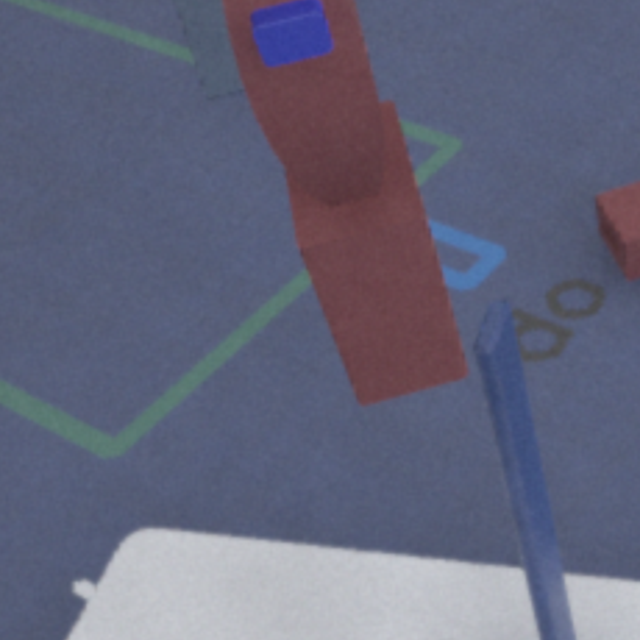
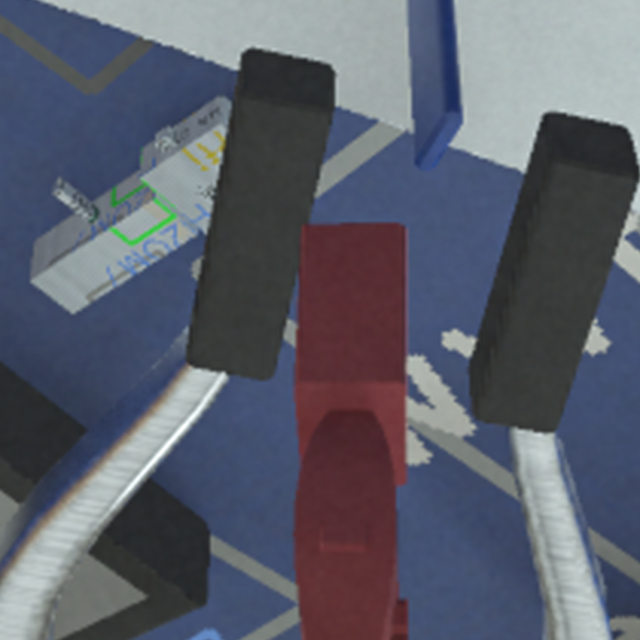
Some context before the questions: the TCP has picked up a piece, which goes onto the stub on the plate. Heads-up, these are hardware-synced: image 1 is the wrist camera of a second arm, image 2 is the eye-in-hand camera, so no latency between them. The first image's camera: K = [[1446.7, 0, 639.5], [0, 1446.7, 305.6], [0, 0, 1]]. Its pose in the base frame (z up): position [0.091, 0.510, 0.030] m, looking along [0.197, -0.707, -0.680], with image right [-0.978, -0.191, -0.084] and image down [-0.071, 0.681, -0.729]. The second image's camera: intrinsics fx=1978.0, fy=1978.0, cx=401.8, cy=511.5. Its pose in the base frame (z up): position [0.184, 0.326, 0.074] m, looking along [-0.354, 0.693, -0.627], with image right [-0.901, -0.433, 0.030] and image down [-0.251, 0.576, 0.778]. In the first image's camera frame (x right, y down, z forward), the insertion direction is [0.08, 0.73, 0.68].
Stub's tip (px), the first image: (491, 323)
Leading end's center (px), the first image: (401, 332)
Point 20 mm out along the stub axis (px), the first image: (451, 139)
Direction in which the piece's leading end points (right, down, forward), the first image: [0.10, 0.68, 0.73]
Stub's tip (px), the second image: (438, 145)
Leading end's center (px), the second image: (355, 276)
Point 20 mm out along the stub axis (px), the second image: (449, 312)
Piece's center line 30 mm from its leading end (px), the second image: (348, 566)
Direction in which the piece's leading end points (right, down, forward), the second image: [0.01, -0.82, 0.58]
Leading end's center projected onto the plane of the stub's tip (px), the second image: (354, 211)
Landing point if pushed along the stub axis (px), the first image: (420, 401)
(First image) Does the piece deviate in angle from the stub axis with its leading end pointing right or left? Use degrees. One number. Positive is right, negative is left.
2
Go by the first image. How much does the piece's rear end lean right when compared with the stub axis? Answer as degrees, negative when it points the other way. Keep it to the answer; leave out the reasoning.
-2
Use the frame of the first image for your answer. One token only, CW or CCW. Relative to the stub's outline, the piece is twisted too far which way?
CCW
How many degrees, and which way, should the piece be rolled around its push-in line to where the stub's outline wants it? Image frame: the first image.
26° clockwise.
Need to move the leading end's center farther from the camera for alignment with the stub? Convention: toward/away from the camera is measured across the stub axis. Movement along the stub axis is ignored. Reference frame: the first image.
Yes
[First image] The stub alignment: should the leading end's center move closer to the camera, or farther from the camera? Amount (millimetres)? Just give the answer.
Farther, 7 mm
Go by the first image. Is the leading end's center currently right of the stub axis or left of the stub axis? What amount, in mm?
Left, 7 mm
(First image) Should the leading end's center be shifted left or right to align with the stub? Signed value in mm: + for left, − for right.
-7
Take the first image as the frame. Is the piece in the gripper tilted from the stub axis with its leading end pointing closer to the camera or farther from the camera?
Farther
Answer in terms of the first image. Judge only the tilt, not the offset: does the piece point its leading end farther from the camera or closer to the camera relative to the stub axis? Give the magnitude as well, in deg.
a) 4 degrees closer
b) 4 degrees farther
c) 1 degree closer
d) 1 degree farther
b
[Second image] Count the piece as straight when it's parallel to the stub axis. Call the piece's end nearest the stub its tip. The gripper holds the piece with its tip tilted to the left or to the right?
The tip is tilted to the right.
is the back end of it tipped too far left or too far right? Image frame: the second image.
left
